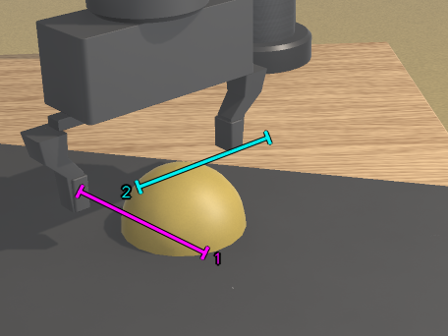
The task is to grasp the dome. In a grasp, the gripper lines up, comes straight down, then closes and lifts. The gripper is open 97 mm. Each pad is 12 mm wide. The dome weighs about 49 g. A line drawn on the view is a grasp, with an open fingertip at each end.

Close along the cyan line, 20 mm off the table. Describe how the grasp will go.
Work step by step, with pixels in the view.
Open fingertips: [138, 187] and [267, 137]
Way in: a finger hits the dome at [144, 178].
Answer: A finger hits the dome on the way in.
